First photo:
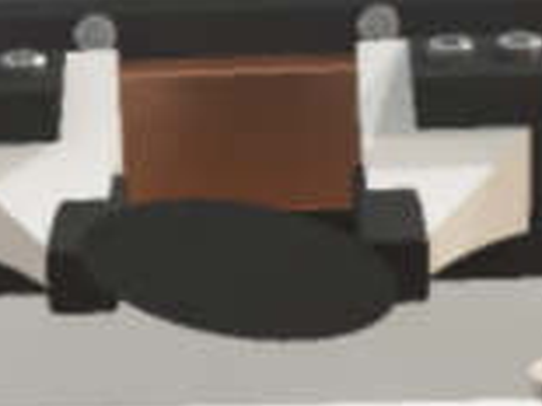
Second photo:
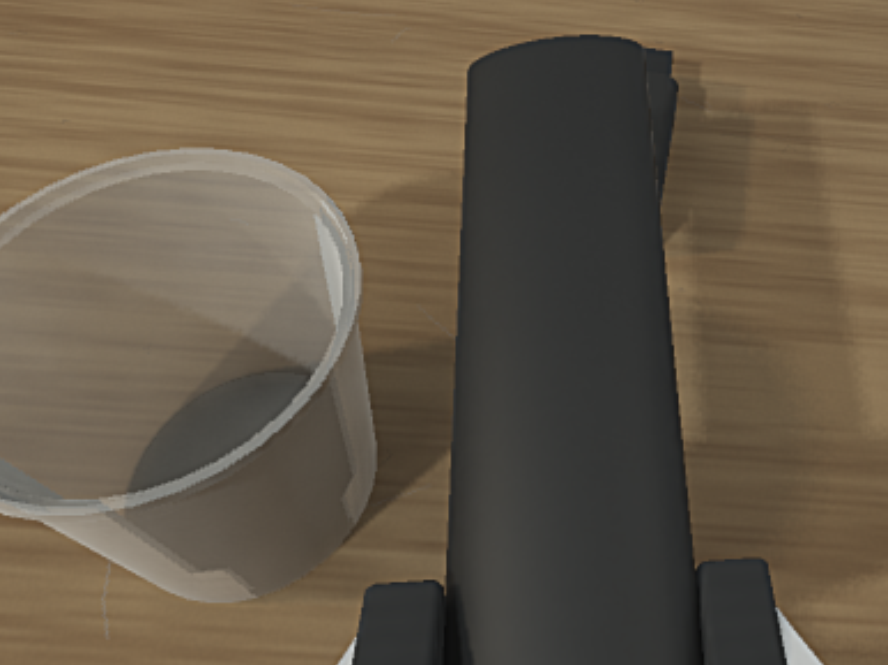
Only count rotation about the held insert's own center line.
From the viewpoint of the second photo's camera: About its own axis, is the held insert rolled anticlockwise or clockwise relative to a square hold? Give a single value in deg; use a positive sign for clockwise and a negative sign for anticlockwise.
-11
